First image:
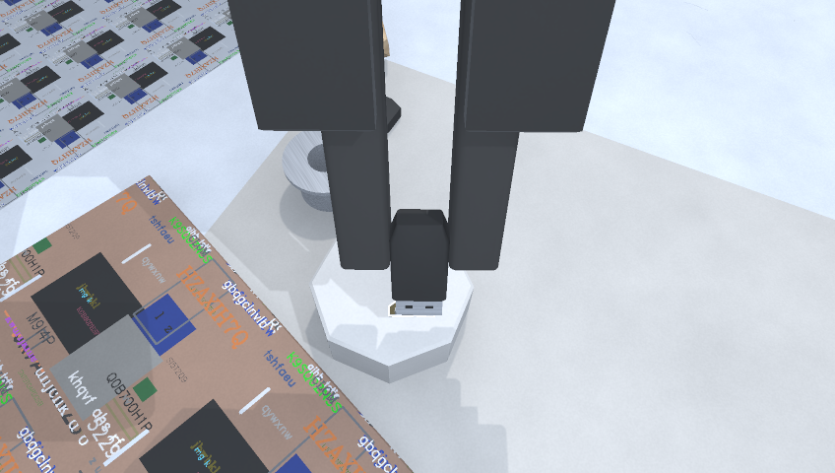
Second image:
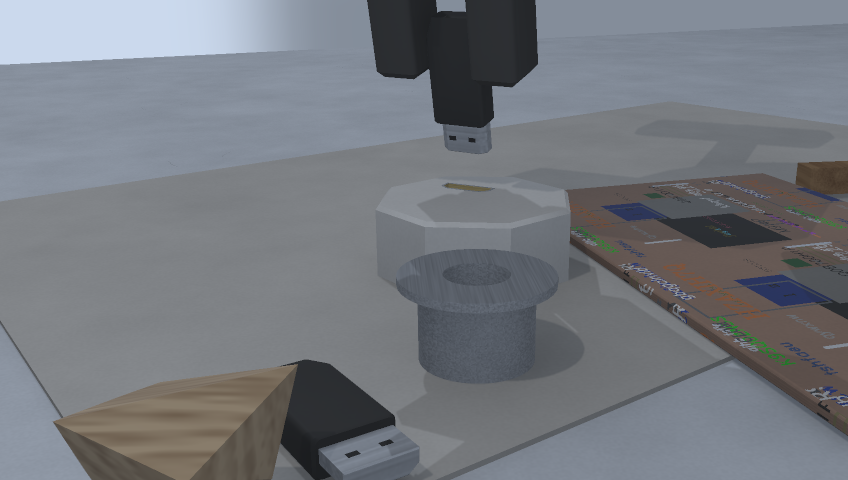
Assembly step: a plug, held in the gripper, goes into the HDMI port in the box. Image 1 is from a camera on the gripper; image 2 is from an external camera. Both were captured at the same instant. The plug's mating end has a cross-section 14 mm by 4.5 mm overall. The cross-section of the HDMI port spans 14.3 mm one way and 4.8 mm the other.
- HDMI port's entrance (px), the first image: (411, 308)
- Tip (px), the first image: (419, 309)
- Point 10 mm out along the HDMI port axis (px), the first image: (412, 295)
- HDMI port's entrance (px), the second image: (466, 187)
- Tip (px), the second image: (466, 149)
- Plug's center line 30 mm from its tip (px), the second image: (458, 49)
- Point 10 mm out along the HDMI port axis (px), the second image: (466, 153)
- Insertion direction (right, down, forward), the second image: [0.02, 0.95, 0.30]
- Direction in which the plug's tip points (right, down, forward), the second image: [0.10, 0.86, 0.49]
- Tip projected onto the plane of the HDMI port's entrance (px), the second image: (467, 183)
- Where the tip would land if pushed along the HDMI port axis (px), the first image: (418, 322)
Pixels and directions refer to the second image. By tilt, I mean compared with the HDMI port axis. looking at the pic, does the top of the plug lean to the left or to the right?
left
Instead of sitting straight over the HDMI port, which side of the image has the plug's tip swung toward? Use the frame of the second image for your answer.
Right
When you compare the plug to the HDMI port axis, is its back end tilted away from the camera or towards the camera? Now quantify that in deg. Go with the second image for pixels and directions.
Towards, 12.4°
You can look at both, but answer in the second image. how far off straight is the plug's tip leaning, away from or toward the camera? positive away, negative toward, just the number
+12.4°
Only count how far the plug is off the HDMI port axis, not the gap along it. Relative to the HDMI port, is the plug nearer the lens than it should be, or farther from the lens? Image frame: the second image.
Farther
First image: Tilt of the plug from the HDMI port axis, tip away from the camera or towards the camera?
Towards
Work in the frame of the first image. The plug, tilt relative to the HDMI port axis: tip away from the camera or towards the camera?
Towards
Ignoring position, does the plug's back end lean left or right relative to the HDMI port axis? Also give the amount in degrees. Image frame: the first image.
Left, 2.0°
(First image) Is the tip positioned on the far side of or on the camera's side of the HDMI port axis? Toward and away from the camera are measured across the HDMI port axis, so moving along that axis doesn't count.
Camera's side
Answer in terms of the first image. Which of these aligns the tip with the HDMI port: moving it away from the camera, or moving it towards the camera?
Away
